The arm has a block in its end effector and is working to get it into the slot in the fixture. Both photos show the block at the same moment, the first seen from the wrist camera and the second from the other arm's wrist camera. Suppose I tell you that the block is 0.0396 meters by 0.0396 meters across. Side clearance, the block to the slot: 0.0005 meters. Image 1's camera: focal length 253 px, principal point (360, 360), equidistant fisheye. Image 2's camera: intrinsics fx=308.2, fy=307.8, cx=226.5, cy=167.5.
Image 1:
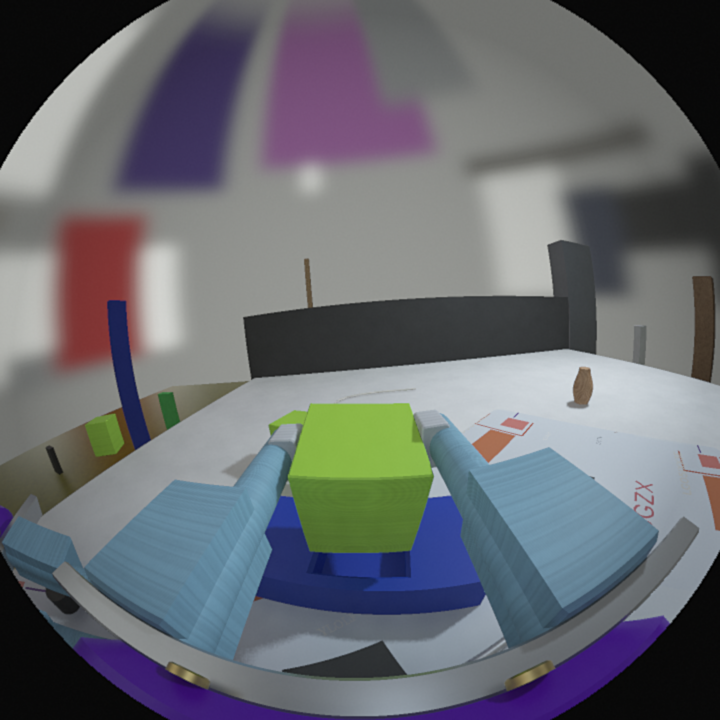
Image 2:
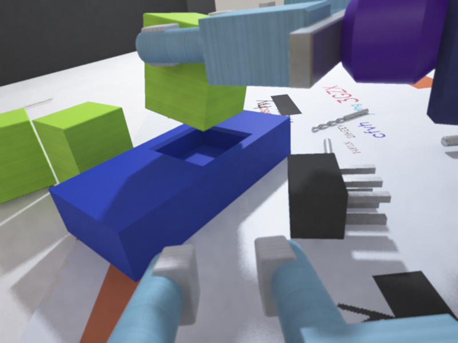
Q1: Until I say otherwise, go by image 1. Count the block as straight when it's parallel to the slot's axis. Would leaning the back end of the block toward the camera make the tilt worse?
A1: Yes

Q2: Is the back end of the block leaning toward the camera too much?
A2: Yes

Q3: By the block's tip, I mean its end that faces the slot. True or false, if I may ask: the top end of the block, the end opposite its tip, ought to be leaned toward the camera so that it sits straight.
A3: False

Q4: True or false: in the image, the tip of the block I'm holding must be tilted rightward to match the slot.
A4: True

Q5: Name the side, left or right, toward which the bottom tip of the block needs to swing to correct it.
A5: right

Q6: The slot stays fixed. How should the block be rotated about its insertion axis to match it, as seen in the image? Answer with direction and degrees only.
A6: clockwise 7 degrees
